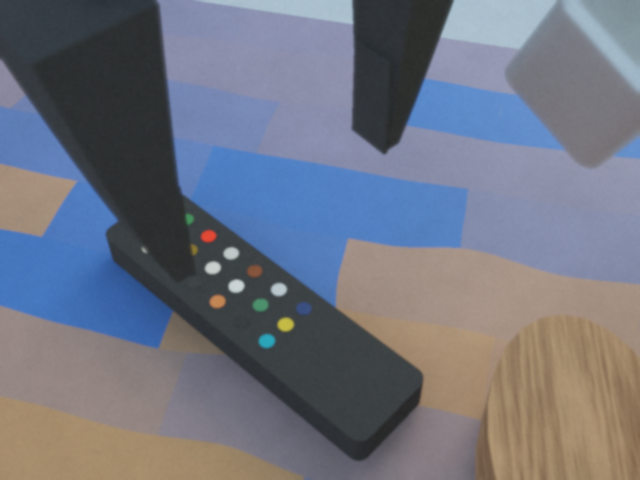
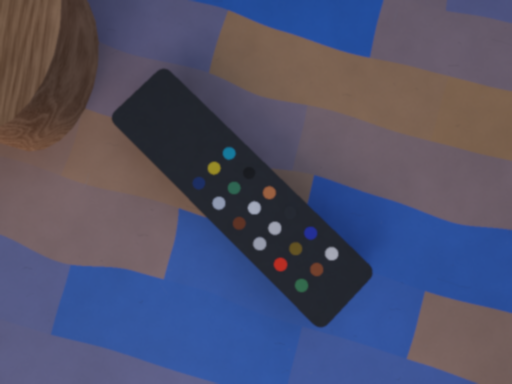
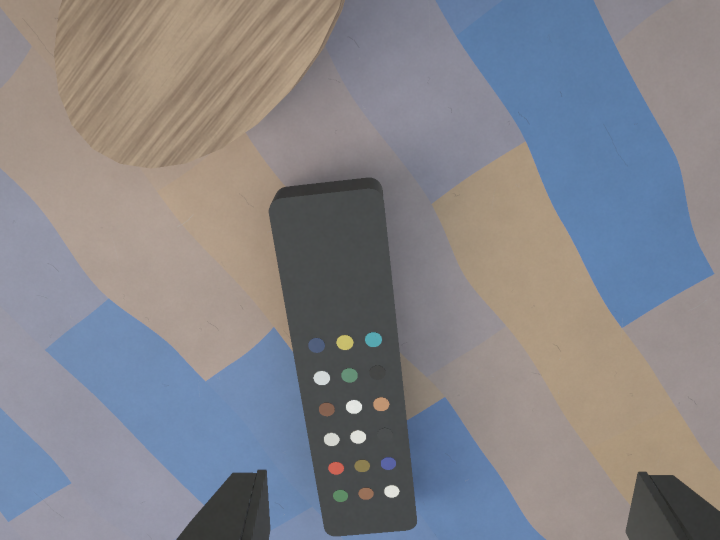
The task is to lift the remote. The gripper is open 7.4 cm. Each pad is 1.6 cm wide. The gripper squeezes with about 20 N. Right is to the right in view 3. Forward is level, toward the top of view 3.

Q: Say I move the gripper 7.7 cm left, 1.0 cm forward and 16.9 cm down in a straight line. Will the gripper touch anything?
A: Yes
